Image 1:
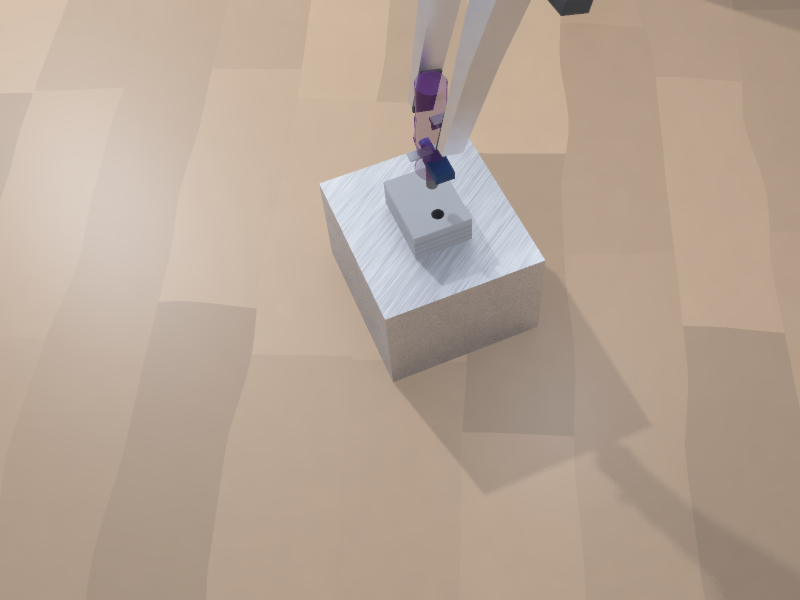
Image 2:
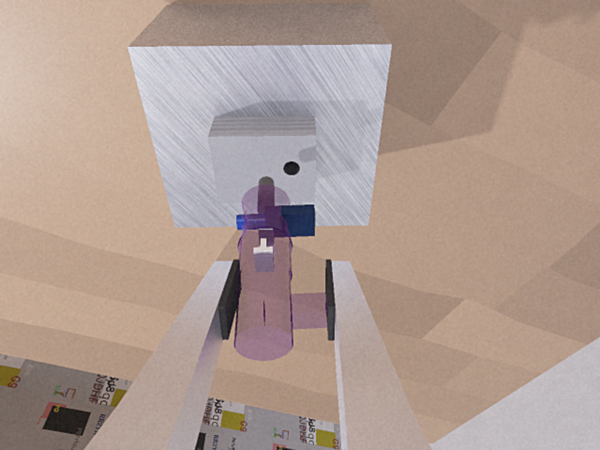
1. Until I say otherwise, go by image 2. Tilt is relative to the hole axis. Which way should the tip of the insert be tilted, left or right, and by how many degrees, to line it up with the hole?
Right, 2 degrees
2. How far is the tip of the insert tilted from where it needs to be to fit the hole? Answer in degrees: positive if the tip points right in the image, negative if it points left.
-2°
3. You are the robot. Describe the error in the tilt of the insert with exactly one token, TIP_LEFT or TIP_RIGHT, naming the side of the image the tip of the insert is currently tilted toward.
TIP_LEFT
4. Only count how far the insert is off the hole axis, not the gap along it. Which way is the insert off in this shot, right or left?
It's off to the left.
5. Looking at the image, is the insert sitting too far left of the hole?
Yes
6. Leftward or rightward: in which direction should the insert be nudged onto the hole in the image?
Rightward
